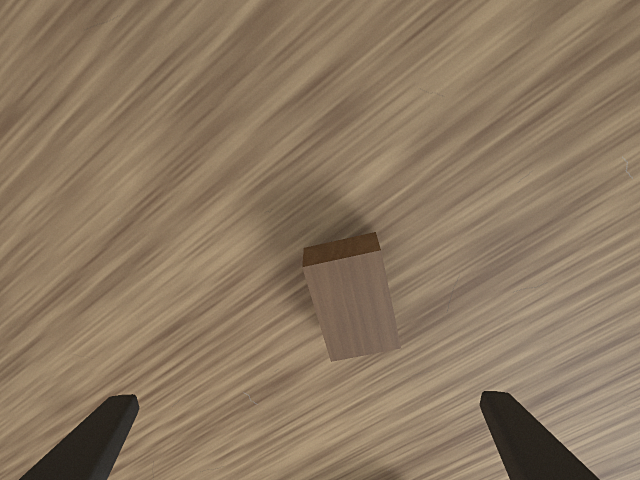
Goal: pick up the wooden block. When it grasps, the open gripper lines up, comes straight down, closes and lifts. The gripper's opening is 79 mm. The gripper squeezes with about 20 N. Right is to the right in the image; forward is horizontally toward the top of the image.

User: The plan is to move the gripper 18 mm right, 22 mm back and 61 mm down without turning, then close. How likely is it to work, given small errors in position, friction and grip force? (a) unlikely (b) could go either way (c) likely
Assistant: c

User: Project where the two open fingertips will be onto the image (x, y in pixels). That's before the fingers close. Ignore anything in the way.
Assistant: (258, 320) and (463, 318)

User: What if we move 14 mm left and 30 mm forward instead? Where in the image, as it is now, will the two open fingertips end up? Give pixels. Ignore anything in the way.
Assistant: (39, 293) and (434, 289)

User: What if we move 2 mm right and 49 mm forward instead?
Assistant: (96, 202) and (535, 197)

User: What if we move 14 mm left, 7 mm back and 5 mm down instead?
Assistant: (96, 406) and (414, 403)

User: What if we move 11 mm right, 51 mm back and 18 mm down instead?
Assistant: (222, 476) and (467, 474)

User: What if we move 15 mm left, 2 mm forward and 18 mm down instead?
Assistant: (108, 344) and (403, 341)

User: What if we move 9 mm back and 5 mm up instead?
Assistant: (137, 448) and (483, 445)
